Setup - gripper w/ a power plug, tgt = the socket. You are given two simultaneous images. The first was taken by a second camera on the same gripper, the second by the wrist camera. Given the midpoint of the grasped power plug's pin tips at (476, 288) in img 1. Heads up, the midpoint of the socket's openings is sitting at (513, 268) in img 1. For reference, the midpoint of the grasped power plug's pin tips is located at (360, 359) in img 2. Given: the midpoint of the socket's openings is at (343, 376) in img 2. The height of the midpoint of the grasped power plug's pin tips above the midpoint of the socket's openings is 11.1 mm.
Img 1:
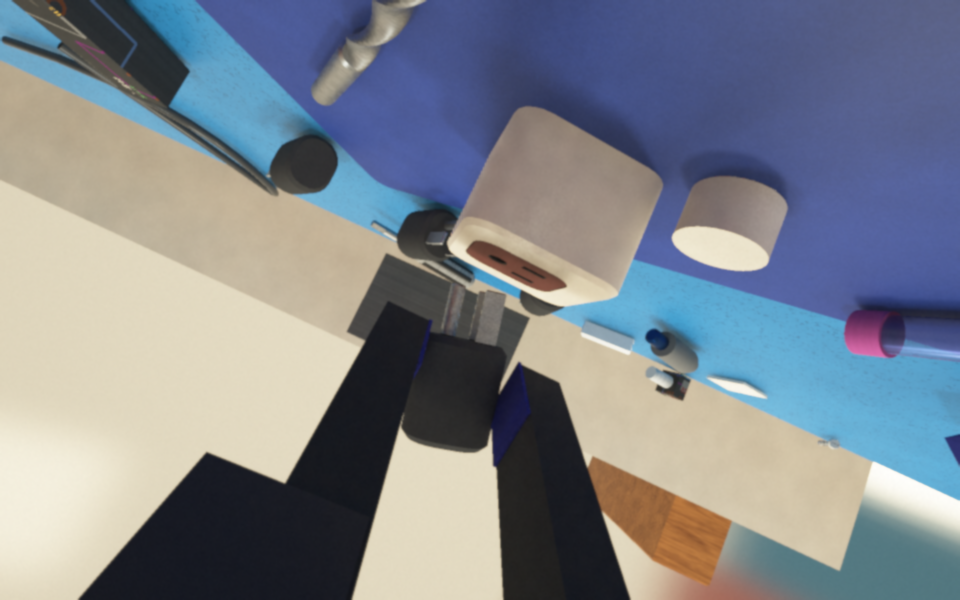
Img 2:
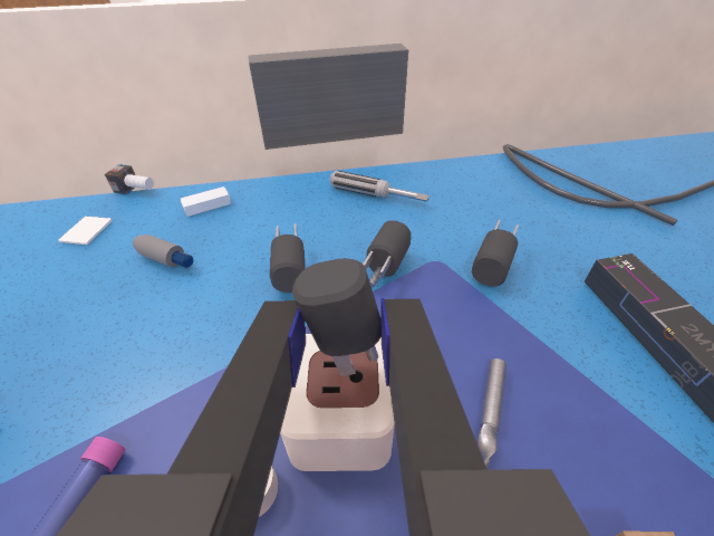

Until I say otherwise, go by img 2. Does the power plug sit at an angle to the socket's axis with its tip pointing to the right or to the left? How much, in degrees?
right, 13 degrees
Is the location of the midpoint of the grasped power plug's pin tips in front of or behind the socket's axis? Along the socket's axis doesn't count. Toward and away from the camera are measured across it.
behind
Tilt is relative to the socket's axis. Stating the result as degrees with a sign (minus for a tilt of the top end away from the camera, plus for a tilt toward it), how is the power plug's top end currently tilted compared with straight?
-5°
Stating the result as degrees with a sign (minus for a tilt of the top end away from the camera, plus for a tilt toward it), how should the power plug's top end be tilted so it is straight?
+5°
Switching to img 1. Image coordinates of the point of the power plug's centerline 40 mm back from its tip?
(449, 413)
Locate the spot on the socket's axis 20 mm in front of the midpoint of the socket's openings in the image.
(487, 324)
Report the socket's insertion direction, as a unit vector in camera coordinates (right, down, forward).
[0.42, -0.90, 0.15]
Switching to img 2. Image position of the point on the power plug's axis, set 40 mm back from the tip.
(334, 294)
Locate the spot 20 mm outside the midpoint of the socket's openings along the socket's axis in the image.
(341, 350)
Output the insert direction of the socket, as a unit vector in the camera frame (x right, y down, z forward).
[0.01, 0.72, 0.69]
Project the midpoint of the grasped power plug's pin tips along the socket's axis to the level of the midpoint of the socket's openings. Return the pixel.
(360, 373)
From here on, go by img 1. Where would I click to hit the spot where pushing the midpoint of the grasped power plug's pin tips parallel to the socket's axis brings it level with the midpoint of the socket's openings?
(491, 257)
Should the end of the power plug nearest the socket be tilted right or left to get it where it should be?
right
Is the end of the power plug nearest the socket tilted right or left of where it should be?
left
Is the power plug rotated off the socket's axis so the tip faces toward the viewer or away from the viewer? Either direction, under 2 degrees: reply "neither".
toward
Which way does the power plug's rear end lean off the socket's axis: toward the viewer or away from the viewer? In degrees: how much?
away, 6 degrees
